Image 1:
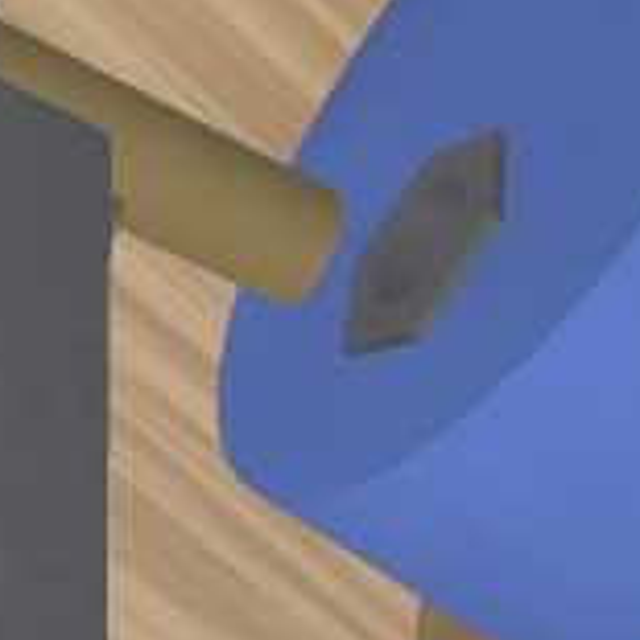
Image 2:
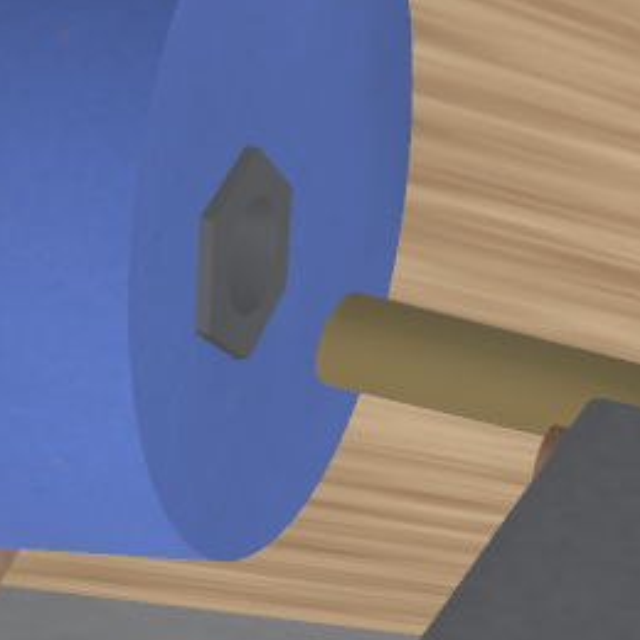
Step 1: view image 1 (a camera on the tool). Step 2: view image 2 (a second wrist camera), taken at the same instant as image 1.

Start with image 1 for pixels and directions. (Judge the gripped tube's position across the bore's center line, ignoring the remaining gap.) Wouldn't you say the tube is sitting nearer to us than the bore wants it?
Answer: Yes
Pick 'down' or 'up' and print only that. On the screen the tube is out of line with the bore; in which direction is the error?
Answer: down
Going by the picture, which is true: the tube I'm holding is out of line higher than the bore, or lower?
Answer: lower
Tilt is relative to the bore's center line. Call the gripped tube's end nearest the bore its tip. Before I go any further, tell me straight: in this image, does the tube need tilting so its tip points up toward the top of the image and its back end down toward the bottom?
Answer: No
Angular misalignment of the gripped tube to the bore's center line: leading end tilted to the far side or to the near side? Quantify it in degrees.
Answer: 9 deg to the far side
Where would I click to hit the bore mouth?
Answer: [418, 238]
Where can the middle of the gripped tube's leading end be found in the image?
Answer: [304, 246]
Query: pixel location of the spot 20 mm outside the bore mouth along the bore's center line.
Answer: [228, 109]
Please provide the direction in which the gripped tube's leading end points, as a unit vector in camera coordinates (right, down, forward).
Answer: [0.79, 0.48, 0.38]
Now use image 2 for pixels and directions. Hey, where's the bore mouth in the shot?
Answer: [253, 256]
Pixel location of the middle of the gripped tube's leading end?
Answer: [343, 338]
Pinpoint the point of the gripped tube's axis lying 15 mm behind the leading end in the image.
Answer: [500, 376]
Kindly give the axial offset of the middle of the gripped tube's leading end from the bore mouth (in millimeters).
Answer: 10.7
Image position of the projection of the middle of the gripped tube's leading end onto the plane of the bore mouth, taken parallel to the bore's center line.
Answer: [216, 323]
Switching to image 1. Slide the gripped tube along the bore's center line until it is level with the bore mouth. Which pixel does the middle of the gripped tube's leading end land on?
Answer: [411, 317]
